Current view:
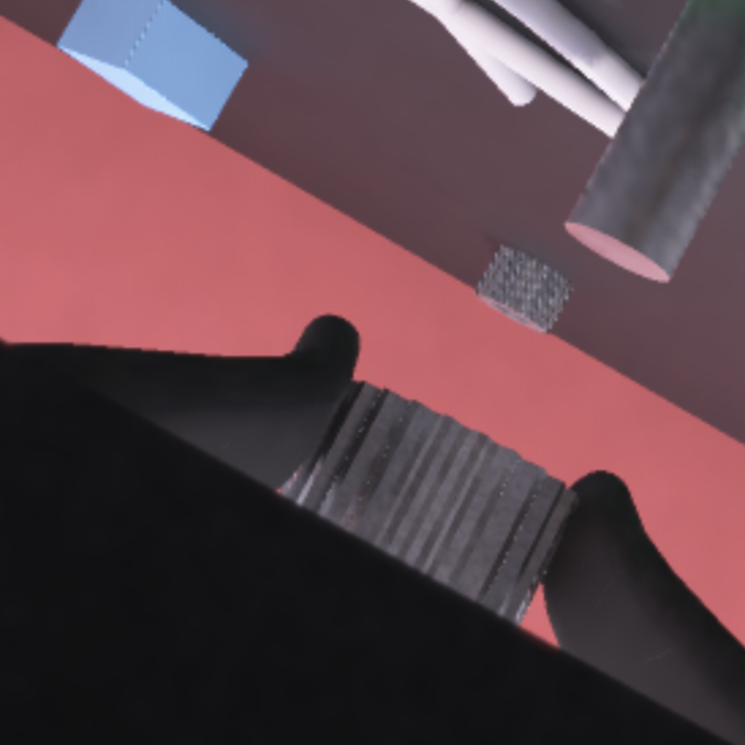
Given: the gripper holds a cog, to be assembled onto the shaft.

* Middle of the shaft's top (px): (616, 252)
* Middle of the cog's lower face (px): (459, 440)
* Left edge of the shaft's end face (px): (564, 224)
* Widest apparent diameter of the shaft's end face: 118 px
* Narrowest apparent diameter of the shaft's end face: 21 px
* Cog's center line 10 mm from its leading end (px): (419, 519)
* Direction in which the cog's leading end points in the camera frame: [0.45, -0.87, 0.20]
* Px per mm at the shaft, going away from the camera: 1.5
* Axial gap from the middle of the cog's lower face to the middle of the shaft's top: 28.3 mm
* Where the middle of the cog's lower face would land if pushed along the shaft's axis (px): (576, 227)
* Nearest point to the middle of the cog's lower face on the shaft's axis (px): (501, 464)
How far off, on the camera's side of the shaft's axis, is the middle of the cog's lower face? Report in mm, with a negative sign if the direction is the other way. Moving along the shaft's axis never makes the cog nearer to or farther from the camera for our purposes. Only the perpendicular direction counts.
1.9
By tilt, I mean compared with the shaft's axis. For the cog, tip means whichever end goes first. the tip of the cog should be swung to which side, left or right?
right
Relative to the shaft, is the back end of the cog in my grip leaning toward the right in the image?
Yes
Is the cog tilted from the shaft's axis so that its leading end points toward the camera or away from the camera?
Away
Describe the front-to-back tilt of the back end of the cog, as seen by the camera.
Leaning toward the camera
